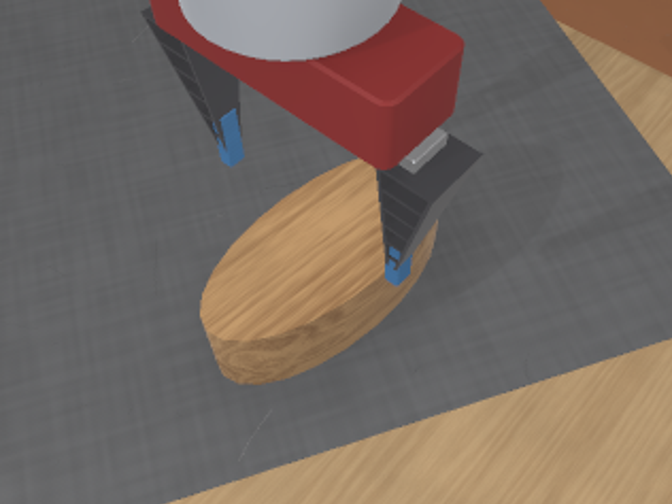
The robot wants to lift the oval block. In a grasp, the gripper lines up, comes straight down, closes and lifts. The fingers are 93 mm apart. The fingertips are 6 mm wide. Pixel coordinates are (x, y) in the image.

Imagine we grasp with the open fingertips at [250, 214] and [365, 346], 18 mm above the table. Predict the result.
It's held firmly, and lifts cleanly.
